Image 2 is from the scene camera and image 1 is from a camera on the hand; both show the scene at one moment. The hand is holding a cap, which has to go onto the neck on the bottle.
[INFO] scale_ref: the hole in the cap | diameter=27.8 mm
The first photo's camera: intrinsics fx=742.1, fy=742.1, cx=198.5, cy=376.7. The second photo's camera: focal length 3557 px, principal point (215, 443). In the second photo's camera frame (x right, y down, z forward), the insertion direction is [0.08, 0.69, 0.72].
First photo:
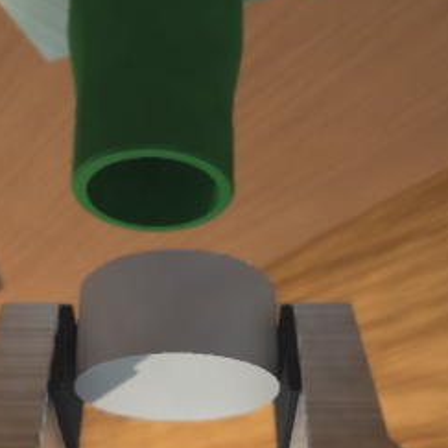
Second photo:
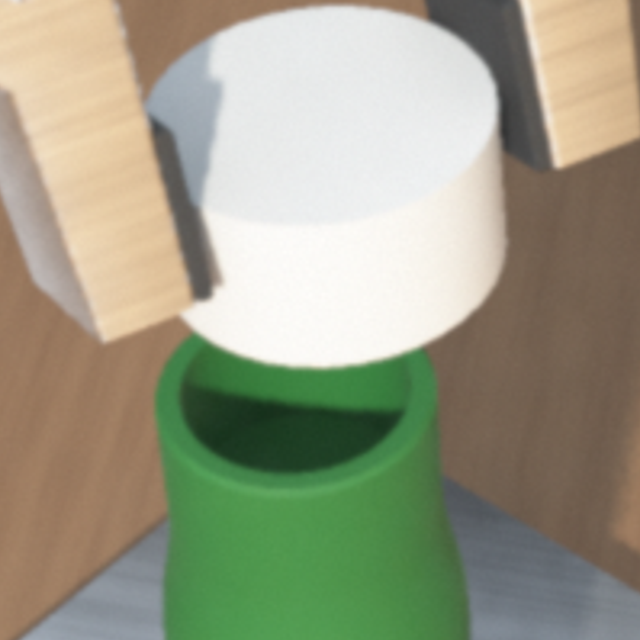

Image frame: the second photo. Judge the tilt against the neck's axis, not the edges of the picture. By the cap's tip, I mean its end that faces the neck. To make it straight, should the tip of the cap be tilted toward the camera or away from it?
The tip should be tilted 3° away from the camera.

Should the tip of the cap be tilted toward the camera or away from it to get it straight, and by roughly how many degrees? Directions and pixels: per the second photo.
Away from the camera, 3°

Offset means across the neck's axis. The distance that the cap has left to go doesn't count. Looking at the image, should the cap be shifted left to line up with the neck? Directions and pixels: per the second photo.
Yes

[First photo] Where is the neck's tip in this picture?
(153, 195)

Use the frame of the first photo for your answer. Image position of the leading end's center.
(178, 297)

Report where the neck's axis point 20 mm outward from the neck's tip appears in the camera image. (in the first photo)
(151, 307)

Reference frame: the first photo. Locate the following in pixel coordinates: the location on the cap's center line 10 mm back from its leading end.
(177, 354)

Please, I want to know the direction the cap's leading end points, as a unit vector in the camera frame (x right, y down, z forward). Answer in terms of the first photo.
[0.00, -0.94, 0.34]

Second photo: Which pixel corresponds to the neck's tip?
(294, 389)

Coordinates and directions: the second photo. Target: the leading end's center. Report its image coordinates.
(333, 253)

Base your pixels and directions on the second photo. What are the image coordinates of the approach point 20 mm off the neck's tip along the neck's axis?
(280, 234)

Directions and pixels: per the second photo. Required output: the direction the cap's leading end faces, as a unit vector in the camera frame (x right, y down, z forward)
[0.11, 0.73, 0.68]

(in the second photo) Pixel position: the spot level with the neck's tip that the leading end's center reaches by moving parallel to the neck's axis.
(344, 387)

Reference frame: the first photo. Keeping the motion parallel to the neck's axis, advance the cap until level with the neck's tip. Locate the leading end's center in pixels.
(178, 201)

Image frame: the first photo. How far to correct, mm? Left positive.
4 mm

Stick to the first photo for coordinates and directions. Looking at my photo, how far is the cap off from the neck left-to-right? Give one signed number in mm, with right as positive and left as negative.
+4 mm
